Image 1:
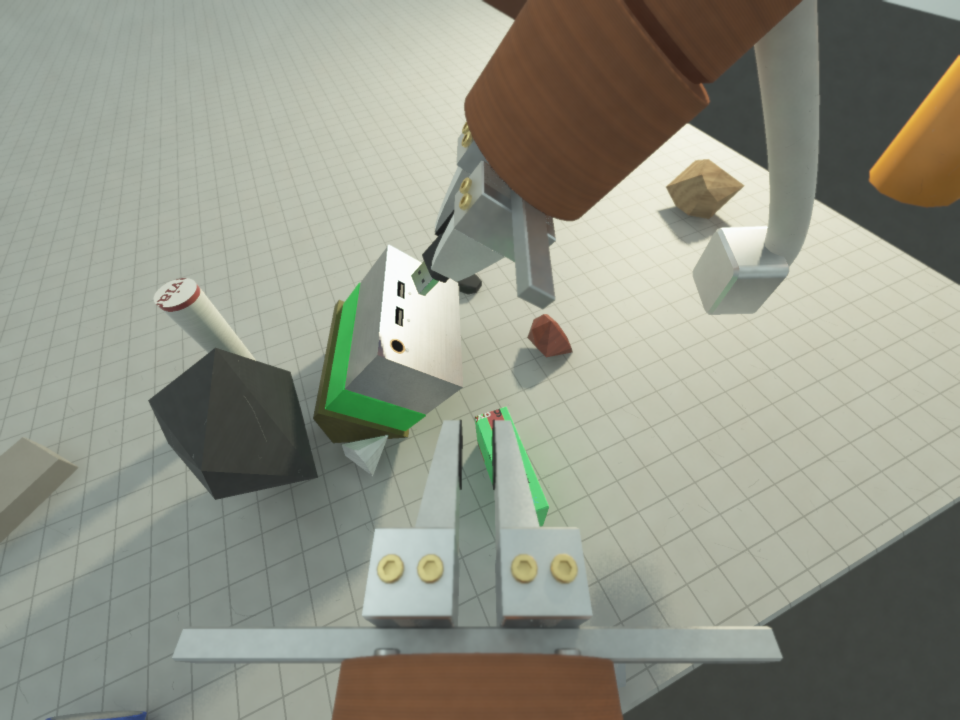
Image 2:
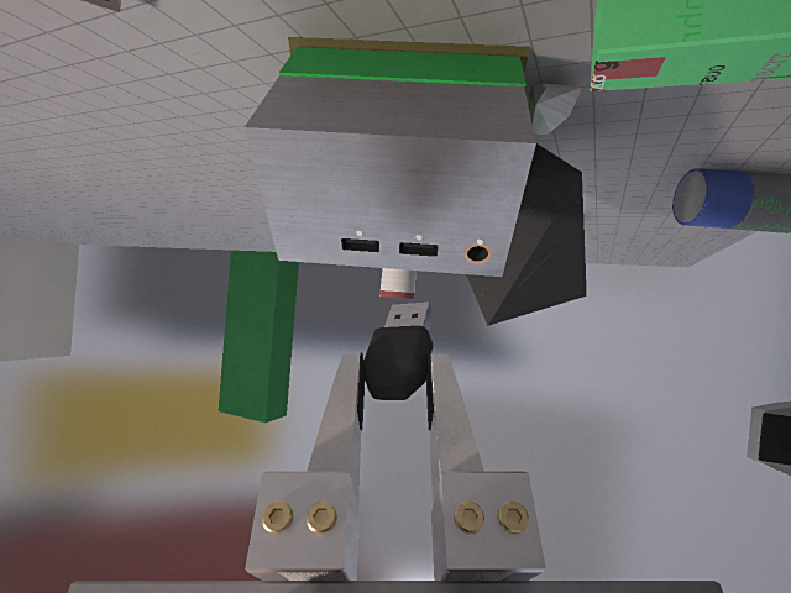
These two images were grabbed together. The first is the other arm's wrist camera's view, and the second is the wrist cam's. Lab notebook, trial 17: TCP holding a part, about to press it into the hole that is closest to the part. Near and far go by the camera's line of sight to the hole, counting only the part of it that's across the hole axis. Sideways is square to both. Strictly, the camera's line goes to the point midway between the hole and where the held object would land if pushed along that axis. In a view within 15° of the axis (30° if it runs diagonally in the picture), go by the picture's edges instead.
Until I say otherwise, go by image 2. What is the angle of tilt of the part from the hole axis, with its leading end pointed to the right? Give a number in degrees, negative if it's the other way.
7
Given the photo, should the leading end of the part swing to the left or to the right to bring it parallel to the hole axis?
Left
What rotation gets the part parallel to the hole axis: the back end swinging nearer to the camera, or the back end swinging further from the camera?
Further
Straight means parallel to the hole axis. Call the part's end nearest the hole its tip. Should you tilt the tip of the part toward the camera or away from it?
toward
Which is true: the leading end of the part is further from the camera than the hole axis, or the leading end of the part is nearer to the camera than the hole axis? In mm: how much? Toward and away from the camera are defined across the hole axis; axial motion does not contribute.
3.5 mm further
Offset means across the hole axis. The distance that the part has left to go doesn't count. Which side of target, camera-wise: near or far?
Far.
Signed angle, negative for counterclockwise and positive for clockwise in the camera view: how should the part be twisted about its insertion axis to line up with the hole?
19°
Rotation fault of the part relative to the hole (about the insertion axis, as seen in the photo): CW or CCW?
CCW
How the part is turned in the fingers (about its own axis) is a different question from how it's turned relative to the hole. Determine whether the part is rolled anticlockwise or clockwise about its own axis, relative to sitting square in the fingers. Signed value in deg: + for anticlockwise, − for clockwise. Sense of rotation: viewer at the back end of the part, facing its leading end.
18
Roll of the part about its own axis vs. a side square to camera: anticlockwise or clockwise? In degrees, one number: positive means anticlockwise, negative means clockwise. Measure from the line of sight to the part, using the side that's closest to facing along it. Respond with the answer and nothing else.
28
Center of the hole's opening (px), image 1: [399, 316]
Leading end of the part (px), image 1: [417, 286]
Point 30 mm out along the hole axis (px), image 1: [432, 280]
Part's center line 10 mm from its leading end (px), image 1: [430, 271]
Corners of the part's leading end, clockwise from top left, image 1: [410, 275], [417, 278], [425, 296], [417, 294]
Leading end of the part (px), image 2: [412, 308]
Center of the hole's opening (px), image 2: [418, 249]
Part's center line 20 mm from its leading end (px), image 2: [397, 359]
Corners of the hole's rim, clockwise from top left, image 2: [399, 242], [438, 244], [437, 256], [399, 253]
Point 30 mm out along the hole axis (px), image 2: [411, 319]
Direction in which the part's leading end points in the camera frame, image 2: [0.23, -0.67, 0.71]
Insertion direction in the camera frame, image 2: [0.10, -0.74, 0.67]
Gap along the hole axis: 22.7 mm
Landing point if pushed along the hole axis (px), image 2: [417, 257]
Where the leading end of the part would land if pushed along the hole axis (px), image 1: [393, 313]
